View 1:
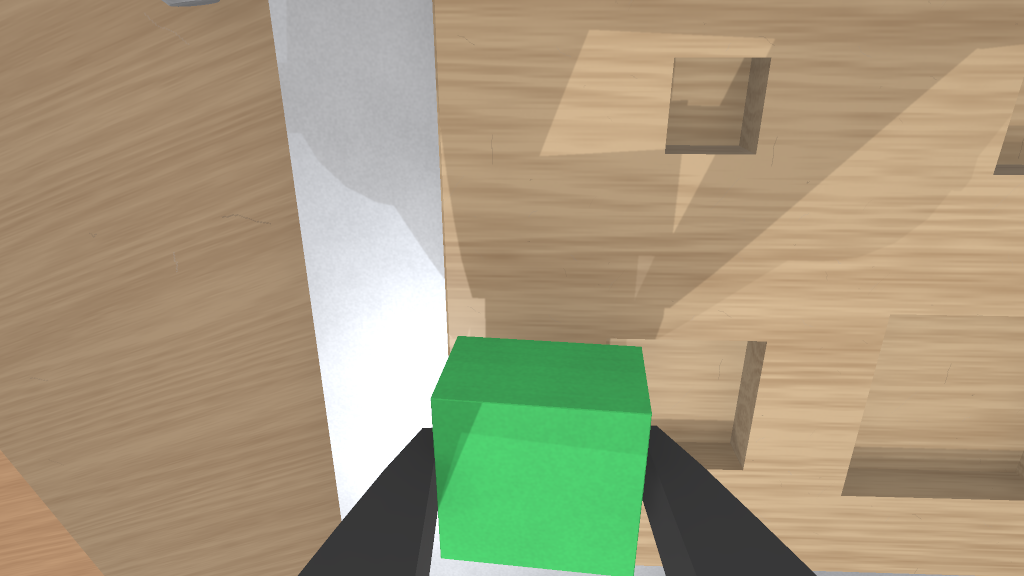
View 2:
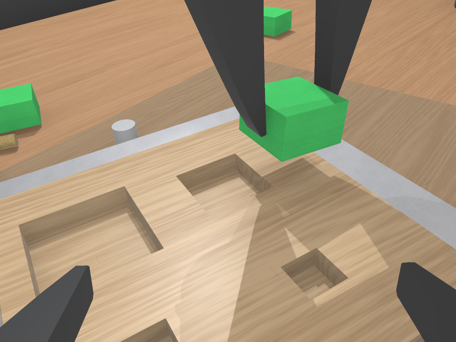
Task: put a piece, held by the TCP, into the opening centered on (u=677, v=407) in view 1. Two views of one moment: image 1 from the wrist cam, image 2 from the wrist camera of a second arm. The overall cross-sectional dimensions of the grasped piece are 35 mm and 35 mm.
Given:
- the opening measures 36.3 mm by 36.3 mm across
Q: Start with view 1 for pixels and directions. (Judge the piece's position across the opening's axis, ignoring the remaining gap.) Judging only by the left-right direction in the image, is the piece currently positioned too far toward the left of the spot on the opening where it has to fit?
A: Yes
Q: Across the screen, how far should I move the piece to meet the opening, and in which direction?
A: 28.4 mm to the right
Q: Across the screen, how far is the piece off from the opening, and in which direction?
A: 28.4 mm to the left
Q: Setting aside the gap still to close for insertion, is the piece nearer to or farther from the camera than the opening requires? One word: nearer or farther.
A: nearer
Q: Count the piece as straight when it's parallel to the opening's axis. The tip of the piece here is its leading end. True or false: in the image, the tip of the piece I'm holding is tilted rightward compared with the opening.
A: True
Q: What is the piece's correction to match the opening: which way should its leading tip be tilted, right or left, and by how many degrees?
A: Left, 5 degrees
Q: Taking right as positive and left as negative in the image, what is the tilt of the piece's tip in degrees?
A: 5°
